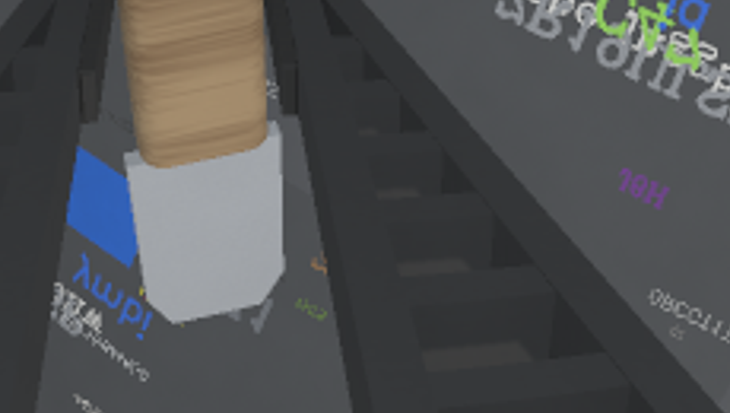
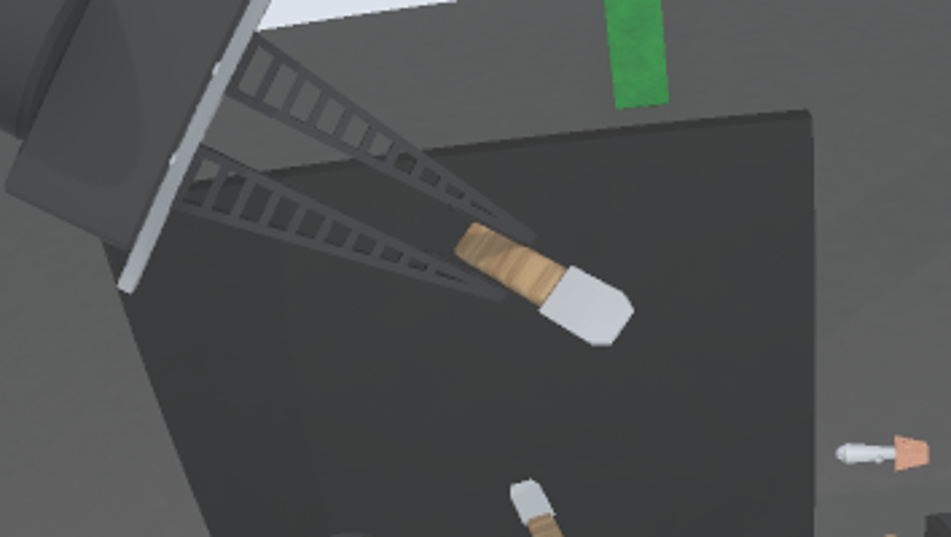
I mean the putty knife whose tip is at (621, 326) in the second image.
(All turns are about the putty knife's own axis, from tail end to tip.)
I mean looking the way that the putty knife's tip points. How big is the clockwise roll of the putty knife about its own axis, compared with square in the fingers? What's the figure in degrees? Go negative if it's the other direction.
-12.0

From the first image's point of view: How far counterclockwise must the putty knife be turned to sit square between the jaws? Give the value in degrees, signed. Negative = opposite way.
-12.0
